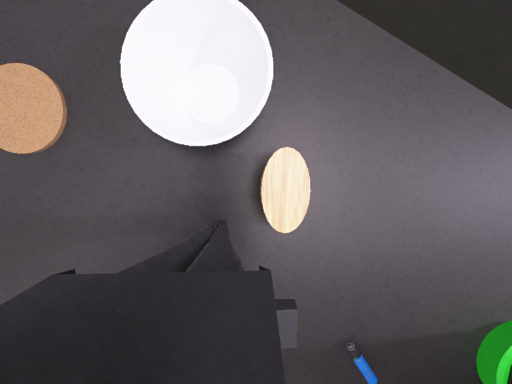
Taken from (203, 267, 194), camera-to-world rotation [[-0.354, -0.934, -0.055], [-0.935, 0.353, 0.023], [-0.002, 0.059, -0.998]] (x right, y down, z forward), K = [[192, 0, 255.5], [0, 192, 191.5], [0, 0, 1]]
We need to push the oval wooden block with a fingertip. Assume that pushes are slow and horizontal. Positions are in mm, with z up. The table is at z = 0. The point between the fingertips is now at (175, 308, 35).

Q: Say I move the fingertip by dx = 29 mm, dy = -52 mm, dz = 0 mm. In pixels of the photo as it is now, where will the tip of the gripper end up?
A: (268, 174)

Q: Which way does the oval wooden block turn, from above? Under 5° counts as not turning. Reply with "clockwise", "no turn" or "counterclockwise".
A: clockwise
